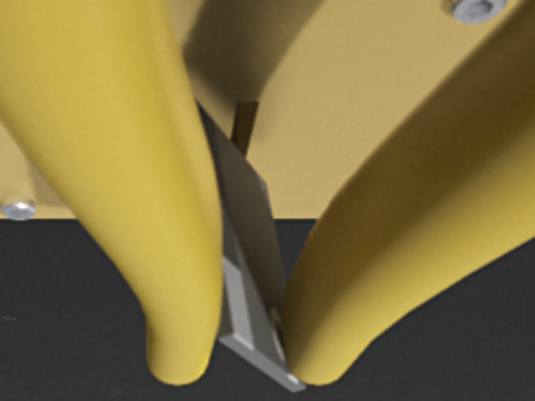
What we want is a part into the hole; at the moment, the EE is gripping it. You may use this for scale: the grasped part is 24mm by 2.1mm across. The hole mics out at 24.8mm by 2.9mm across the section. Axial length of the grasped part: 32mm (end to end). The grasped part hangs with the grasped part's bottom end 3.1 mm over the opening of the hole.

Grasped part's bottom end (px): [226, 145]
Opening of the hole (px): [238, 150]
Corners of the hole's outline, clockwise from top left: [237, 101], [259, 101], [238, 190], [220, 190]
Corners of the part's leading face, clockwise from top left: [179, 102], [194, 95], [266, 182], [253, 187]
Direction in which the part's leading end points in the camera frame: [-0.12, -0.93, 0.34]
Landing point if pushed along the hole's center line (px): [225, 125]
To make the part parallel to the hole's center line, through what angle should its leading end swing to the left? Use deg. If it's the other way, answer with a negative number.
-7
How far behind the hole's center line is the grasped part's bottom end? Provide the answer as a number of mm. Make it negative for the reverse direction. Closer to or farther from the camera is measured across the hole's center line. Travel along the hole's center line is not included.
-6.9
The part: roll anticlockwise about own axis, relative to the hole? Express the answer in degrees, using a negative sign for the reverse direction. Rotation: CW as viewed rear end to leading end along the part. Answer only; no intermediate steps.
29
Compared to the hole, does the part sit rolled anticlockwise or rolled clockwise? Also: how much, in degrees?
Anticlockwise, 29 degrees
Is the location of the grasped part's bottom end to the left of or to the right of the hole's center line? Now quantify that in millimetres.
Left, 1.6 mm
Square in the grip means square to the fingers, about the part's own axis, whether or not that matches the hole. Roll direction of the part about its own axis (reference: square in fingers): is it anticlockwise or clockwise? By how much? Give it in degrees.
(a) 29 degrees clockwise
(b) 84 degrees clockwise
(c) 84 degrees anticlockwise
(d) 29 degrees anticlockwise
d
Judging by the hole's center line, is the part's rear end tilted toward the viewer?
Yes
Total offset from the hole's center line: 7.1 mm
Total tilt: 9 degrees
